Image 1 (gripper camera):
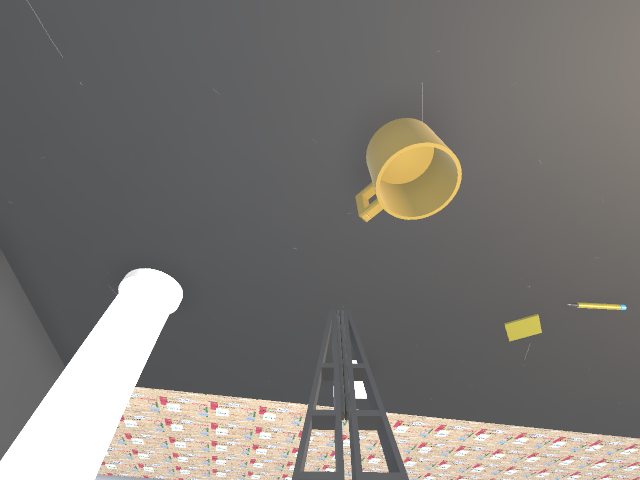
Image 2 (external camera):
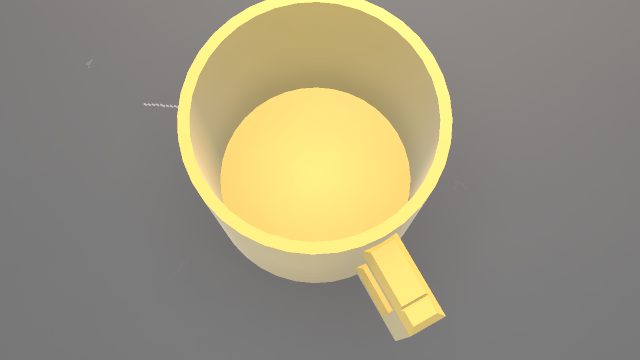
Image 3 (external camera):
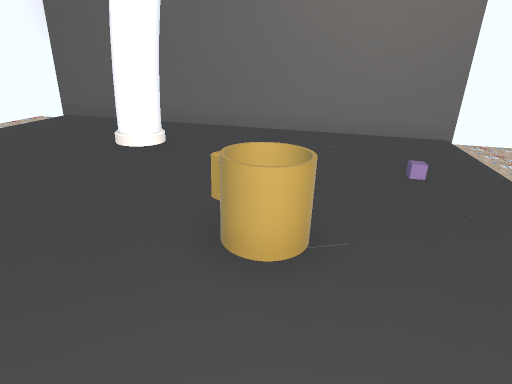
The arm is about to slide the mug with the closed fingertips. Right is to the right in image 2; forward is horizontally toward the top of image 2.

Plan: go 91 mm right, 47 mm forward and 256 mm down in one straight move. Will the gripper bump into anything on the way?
Yes.
